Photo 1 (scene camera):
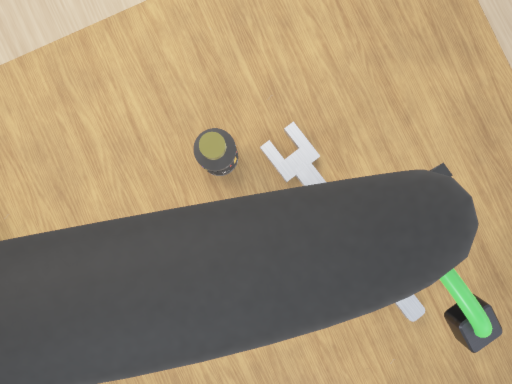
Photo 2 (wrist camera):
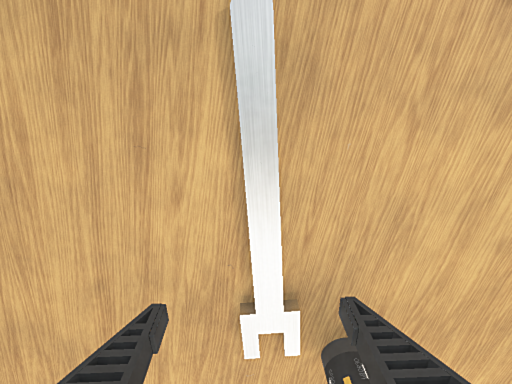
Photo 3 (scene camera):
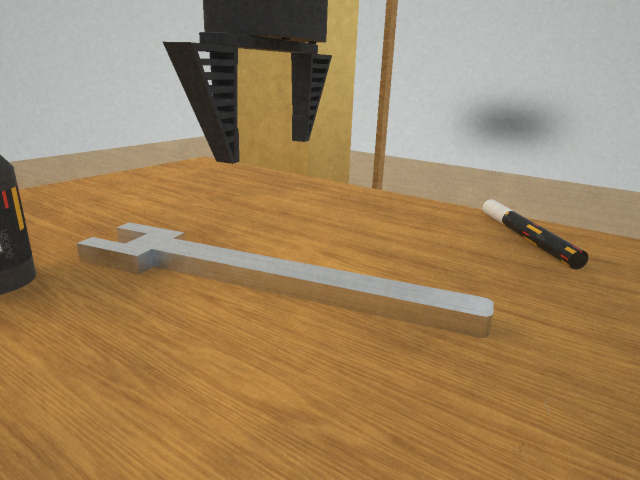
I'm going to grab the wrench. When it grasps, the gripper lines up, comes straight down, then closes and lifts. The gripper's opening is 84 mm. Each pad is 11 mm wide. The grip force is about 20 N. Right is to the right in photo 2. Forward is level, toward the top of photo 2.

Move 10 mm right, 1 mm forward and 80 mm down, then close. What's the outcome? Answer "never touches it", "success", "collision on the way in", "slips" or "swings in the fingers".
success

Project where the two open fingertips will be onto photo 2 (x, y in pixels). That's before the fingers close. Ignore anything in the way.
(209, 227) and (318, 224)

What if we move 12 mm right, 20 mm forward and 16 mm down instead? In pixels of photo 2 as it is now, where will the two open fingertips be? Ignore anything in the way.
(195, 256) and (356, 251)

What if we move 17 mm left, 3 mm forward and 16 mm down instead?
(143, 285) and (299, 280)

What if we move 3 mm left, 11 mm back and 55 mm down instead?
(188, 261) and (308, 257)

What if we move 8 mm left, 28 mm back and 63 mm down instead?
(184, 274) and (297, 270)
